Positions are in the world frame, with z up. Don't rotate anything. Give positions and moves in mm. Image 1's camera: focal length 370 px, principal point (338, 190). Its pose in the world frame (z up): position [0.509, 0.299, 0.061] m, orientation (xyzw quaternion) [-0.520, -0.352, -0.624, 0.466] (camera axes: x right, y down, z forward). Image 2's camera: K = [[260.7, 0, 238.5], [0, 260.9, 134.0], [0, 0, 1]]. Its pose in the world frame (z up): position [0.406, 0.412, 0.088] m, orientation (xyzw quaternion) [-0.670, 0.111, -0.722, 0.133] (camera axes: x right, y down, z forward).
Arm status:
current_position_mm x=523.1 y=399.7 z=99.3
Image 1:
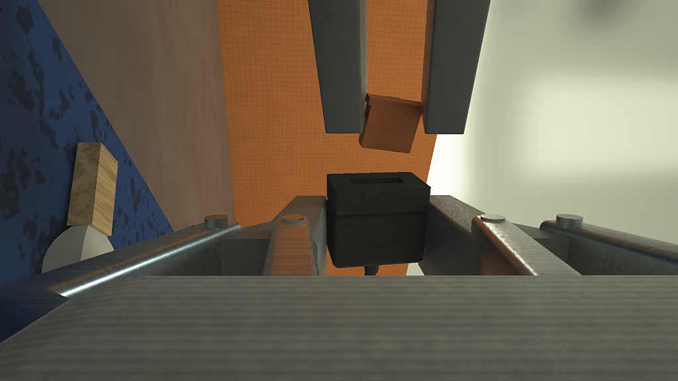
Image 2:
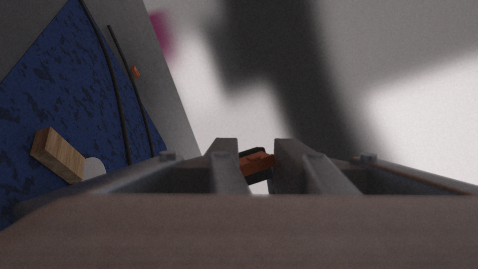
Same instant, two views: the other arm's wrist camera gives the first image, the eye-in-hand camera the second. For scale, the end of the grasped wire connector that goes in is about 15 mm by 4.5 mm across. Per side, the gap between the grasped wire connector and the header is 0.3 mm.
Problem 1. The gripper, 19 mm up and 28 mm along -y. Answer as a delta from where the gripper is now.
x=0.0 y=-28.0 z=19.0
